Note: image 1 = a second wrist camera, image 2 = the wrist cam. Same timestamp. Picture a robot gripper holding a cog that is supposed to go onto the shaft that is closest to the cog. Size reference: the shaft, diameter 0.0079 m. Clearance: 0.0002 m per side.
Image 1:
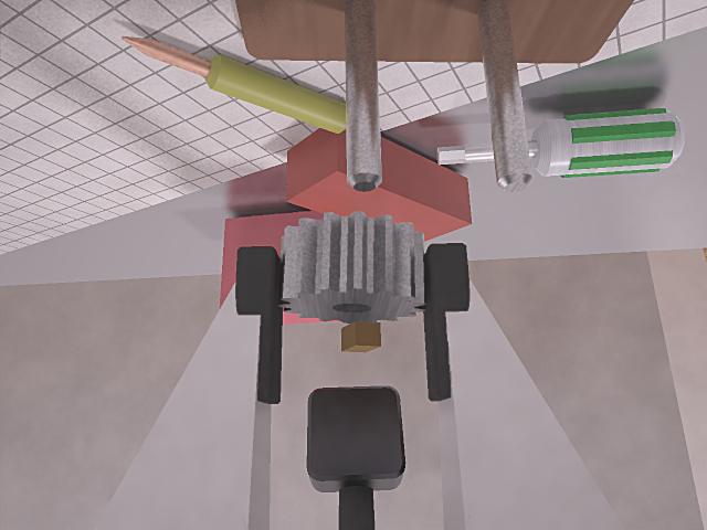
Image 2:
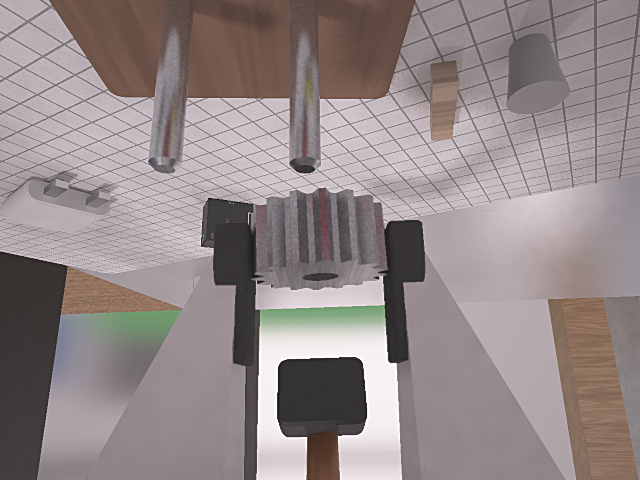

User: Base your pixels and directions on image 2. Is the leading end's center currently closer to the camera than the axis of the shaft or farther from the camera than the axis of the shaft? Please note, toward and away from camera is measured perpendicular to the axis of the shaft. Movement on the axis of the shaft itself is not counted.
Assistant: closer
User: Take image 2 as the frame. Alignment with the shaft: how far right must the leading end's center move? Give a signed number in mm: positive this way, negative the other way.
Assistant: -2.8
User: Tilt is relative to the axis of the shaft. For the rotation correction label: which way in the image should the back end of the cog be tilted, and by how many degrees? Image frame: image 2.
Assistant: Left, 2°
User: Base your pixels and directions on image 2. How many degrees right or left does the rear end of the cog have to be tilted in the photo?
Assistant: 2° left.
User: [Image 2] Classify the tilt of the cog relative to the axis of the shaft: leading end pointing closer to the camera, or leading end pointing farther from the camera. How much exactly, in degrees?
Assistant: 0°
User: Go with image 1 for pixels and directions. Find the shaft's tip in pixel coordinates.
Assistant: (364, 186)
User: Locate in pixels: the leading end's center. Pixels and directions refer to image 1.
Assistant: (353, 240)
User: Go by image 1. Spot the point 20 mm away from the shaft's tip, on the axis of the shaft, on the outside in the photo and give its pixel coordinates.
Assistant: (366, 272)
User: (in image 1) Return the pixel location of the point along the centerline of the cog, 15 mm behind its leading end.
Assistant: (351, 307)
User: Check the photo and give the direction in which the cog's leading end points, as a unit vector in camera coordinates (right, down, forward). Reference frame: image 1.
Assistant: [0.02, -0.95, 0.31]
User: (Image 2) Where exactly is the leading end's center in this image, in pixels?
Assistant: (317, 213)
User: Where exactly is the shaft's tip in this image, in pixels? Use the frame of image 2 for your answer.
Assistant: (305, 169)
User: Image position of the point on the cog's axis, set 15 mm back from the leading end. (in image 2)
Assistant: (320, 276)
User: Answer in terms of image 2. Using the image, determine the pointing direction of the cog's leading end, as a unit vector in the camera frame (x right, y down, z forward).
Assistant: [-0.05, -0.96, 0.29]
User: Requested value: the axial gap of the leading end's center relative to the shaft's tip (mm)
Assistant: 12.2 mm
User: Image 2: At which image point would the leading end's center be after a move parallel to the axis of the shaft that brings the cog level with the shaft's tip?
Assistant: (316, 166)
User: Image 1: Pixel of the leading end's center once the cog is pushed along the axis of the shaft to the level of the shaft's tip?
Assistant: (352, 189)
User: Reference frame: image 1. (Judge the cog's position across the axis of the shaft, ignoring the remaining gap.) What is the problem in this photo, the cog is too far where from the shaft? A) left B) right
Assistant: A
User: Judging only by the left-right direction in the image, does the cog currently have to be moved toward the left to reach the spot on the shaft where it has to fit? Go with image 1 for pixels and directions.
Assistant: No
